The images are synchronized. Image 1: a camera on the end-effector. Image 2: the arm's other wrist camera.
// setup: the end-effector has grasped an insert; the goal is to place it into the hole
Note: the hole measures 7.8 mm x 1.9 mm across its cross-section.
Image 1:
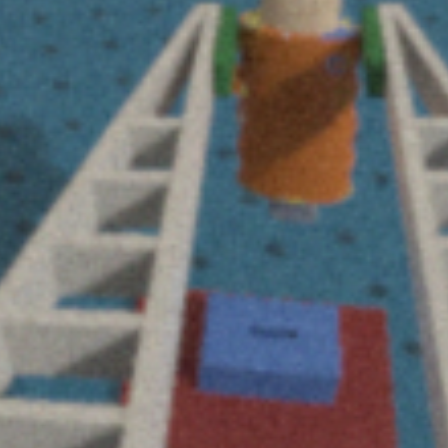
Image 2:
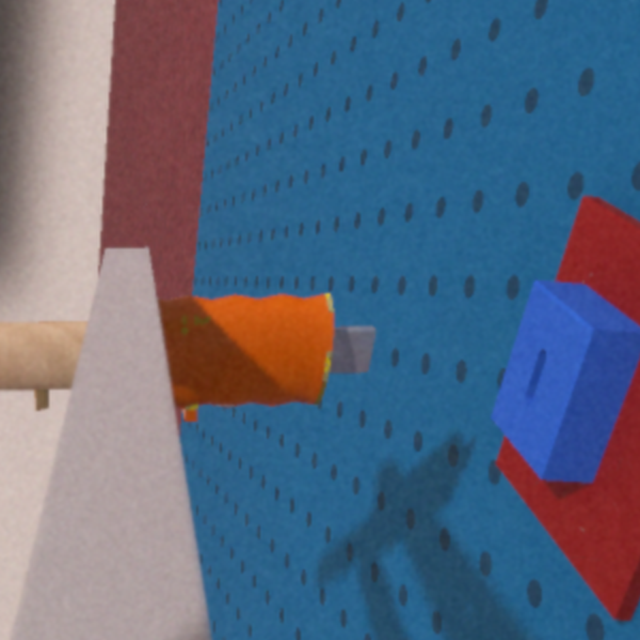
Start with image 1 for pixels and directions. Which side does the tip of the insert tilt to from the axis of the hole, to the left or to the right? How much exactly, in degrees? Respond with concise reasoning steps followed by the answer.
Tip at (292, 218)
30 mm back along its center line: (299, 40)
If it were straight, that would be at (325, 43)
The difference has a component of 26.7 px to the left
At about 7.93 px/mm, that's 26.7 / 7.93 = 3.4 mm
Its rear end leans asin(3.4 / 30) = 7° that way, so its tip points to the right
Answer: 7 degrees right
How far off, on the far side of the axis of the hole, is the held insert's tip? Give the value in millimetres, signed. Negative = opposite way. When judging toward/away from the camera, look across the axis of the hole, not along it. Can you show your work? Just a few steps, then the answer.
Image 1: tip at (292, 218), hole at (272, 332)
Image 2: tip at (371, 349), hole at (535, 377)
Let g be the gap along the axis, d the offset away from image 1's camera, and s the offset to the right in image 1
s ≈ -0.3 mm
In image 1 it looks 16.7 mm out along the axis: 0.66 g + 0.75 d = 16.7
In image 2 it looks 19.7 mm out along the axis: 0.86 g + 0.43 d - 0.27 s = 19.7
Solving: g = 20.9 mm, d = 3.9 mm
Answer: +3.9
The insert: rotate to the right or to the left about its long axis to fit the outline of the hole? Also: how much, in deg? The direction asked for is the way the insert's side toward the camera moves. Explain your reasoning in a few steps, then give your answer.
Across its tip, its midline runs from (269, 215) to (315, 221)
Matched to the hole, that would run from (268, 217) to (316, 219)
So it's rolled about 9° to the left
Answer: 9 degrees right
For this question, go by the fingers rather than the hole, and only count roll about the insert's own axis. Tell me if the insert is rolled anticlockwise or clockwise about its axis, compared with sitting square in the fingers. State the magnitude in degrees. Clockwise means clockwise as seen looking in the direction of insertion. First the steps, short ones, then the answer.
Across its tip, its midline runs from (269, 215) to (315, 221)
Square in the fingers, that would run from (268, 218) to (316, 219)
So it's rolled about 9° clockwise
Answer: 9 degrees clockwise
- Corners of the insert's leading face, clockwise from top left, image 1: (269, 213), (316, 219), (315, 224), (268, 218)
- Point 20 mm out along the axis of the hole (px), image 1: (290, 241)
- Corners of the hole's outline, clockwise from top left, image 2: (541, 346), (548, 353), (530, 407), (523, 400)
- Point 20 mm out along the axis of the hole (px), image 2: (386, 365)
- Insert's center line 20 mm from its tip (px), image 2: (216, 352)
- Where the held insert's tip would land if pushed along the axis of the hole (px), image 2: (522, 362)
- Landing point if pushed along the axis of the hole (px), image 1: (274, 314)
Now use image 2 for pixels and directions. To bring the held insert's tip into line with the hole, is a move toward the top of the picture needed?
No
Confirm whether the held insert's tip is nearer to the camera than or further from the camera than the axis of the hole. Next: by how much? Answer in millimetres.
3.5 mm further
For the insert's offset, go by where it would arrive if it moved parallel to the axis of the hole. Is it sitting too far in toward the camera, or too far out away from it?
Too far out away from it
